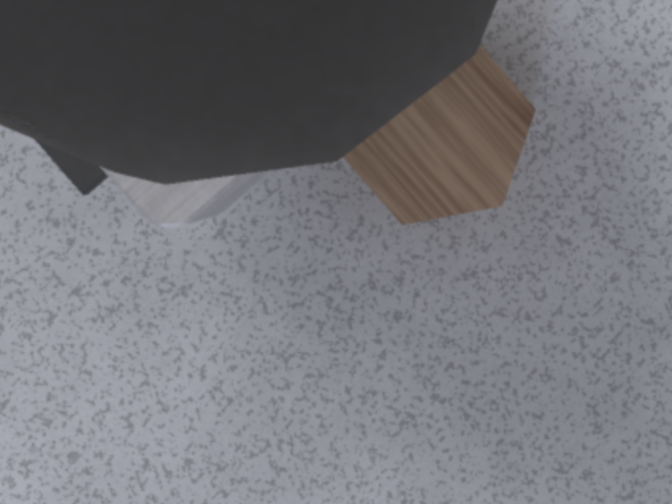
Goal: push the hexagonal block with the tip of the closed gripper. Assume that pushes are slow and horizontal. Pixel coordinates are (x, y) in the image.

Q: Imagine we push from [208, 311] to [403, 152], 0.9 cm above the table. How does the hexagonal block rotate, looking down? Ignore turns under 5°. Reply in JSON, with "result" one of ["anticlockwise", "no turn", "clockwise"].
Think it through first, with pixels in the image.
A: In the image, it goes mostly right.
The center of mass is at [435, 129].
The push's line passes through the center of mass.
Pushing right, through the center of mass, slides it with almost no turn.
Answer: {"result": "no turn"}
